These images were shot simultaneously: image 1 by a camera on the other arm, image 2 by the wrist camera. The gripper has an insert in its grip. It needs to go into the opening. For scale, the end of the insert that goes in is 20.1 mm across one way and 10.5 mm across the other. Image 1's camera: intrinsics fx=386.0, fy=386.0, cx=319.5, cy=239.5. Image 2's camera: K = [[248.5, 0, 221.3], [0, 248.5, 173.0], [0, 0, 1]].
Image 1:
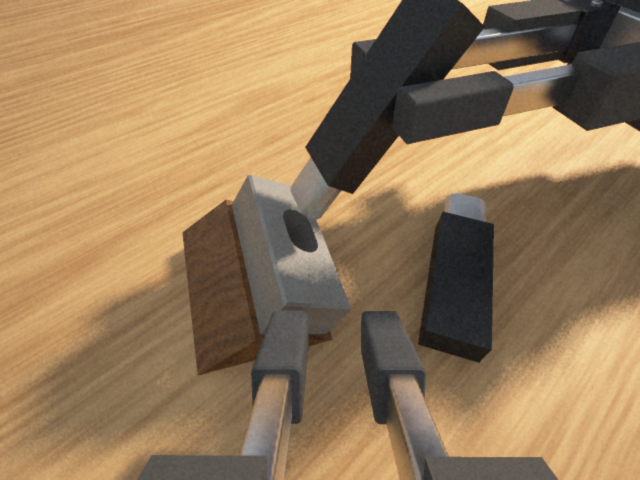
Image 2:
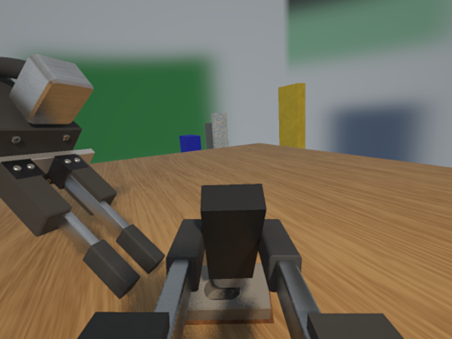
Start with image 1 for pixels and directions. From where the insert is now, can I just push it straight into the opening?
Not yet. Swing the insert's back end 6° to the near side, pivoting on its tip. Shift the insert 4.9 mm right and 3.2 mm to the near side. Then slide it straight in.
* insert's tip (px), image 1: (304, 202)
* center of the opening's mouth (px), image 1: (300, 230)
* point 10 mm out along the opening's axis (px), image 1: (312, 213)
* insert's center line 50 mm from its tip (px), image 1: (384, 92)
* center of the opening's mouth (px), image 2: (222, 288)
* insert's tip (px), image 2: (229, 279)
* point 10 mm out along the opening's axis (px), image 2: (220, 281)
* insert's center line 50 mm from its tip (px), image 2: (231, 237)
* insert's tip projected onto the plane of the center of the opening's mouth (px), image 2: (230, 285)
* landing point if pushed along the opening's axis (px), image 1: (293, 219)

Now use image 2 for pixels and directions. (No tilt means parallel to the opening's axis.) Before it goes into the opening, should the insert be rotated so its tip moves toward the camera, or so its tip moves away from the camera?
It should be rotated so its tip moves toward the camera.
